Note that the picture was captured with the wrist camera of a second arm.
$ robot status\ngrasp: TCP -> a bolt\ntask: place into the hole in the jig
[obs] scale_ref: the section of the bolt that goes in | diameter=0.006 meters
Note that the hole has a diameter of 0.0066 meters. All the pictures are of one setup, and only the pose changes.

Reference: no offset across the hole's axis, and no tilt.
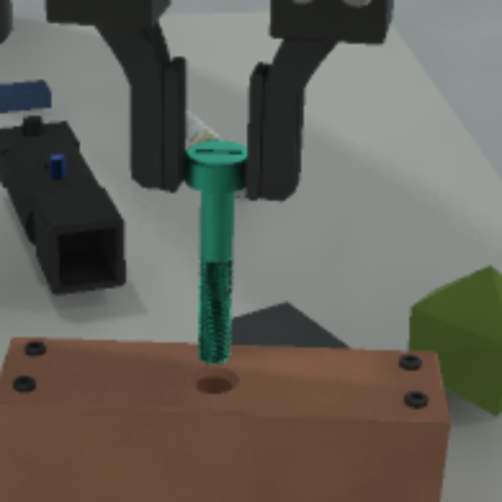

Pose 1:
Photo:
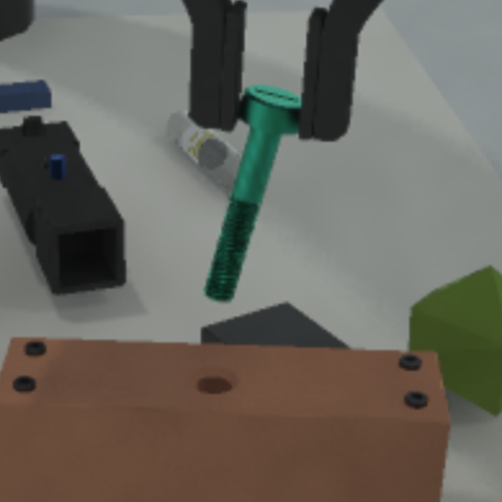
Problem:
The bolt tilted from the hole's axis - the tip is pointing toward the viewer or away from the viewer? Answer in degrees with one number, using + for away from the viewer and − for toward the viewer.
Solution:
-3

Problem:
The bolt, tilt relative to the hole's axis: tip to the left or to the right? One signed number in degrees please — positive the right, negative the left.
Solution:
-14

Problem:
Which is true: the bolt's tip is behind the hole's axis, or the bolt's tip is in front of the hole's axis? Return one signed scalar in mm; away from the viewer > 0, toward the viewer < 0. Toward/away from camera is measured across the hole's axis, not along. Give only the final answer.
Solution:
13.5
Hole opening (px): (213, 379)
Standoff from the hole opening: 10.2 mm
